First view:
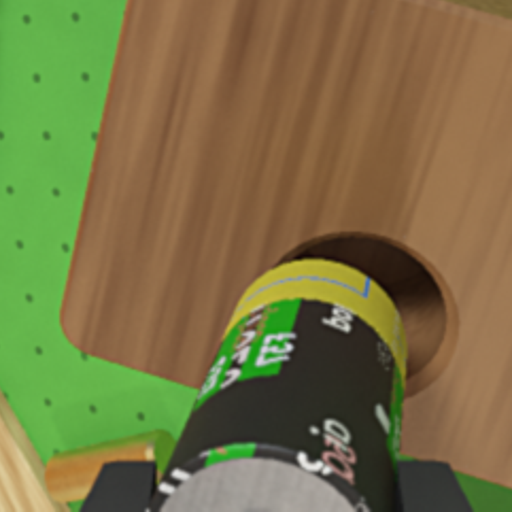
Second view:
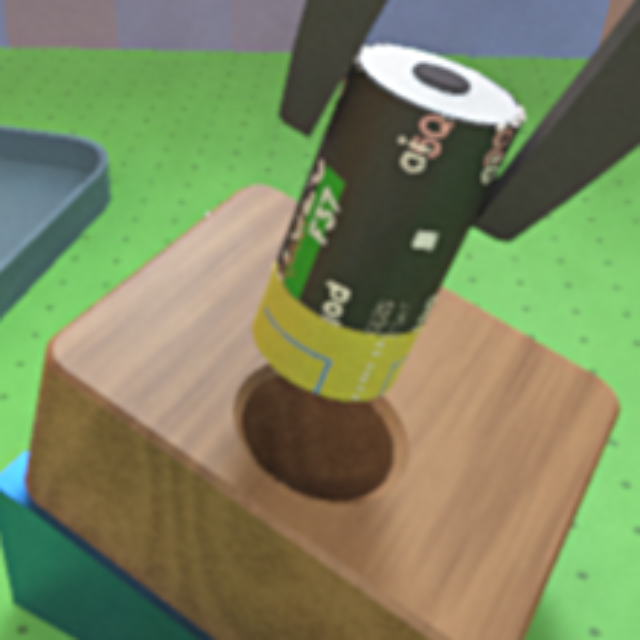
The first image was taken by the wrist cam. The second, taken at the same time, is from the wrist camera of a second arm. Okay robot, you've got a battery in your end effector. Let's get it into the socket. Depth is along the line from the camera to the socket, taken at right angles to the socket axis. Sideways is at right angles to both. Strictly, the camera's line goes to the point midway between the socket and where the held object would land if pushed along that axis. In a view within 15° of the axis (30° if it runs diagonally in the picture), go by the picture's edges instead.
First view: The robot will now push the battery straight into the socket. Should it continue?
Not yet. Swing the battery's rear end 9° further from the camera, pivoting on its leading end. Move the battery 5.4 mm to the right and 3.8 mm further from the camera. Then guide it straight in.
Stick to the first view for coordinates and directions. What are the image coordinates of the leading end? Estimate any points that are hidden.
[317, 343]
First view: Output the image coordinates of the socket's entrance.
[357, 321]
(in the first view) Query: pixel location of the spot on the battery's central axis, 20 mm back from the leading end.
[300, 413]
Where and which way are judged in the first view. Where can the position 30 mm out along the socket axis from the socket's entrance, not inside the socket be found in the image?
[339, 451]
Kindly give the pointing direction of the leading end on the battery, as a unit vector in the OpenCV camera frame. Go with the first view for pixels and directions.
[0.15, -0.14, 0.98]
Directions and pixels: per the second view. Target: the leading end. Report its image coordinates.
[323, 349]
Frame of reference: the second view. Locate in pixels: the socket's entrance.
[321, 426]
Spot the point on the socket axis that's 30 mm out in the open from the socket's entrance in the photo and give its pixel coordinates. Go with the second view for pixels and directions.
[379, 306]
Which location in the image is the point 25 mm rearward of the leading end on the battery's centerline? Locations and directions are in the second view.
[376, 227]
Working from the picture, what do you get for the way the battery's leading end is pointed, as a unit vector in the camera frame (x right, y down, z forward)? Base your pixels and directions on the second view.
[-0.27, 0.81, 0.52]
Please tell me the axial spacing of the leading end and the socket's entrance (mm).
13.0
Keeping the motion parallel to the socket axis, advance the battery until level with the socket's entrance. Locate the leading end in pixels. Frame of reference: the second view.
[302, 398]
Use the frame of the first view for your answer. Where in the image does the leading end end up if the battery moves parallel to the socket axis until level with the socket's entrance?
[327, 294]
